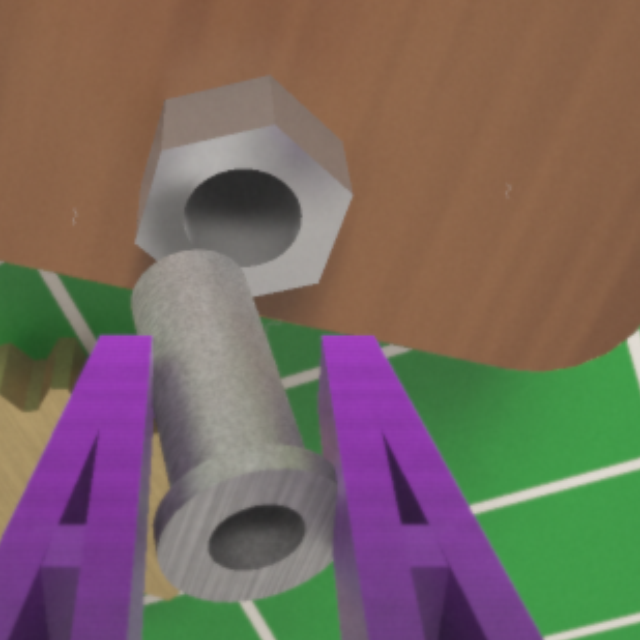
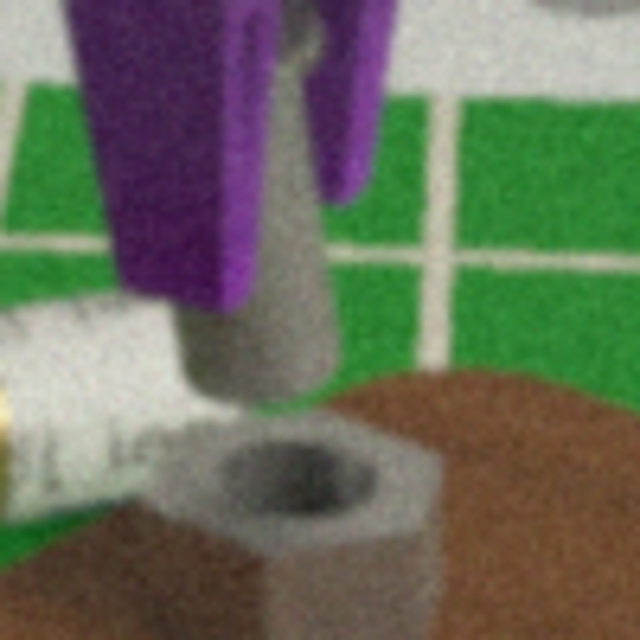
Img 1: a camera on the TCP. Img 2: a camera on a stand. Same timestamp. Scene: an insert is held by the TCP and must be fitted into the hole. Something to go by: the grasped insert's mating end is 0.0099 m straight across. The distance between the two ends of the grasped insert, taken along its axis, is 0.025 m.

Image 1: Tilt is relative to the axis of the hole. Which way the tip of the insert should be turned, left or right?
It should be turned to the right.
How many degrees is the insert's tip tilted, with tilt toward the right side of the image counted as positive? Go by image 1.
-11°
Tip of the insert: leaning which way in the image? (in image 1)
Left
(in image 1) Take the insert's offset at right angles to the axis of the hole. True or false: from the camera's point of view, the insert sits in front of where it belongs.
False
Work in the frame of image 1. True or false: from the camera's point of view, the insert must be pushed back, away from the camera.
False
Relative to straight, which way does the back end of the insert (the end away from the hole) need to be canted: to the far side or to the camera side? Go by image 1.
Camera side
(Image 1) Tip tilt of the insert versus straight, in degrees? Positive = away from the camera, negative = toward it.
-3°
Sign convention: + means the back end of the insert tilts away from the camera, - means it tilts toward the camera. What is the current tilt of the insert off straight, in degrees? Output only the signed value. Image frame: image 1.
+3
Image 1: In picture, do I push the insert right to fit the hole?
Yes
